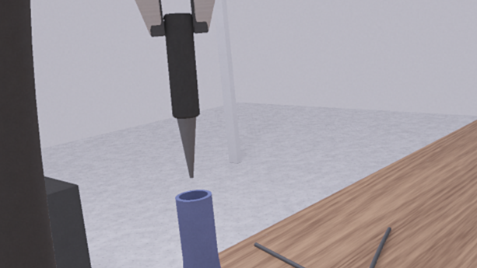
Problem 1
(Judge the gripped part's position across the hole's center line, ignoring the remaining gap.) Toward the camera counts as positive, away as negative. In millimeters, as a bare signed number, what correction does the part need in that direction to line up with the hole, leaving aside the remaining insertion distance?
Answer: -3.6

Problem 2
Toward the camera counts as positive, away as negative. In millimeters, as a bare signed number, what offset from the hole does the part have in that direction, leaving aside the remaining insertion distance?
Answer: 3.6

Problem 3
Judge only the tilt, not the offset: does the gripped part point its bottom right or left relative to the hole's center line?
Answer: Left
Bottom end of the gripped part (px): [191, 177]
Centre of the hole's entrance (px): [193, 195]
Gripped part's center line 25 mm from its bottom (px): [187, 128]
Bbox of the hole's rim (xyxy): [178, 190, 208, 200]
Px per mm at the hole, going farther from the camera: 0.6

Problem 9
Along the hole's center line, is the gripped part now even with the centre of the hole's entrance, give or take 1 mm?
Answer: No
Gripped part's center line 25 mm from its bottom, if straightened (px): [186, 129]
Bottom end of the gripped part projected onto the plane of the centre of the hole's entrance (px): [193, 197]
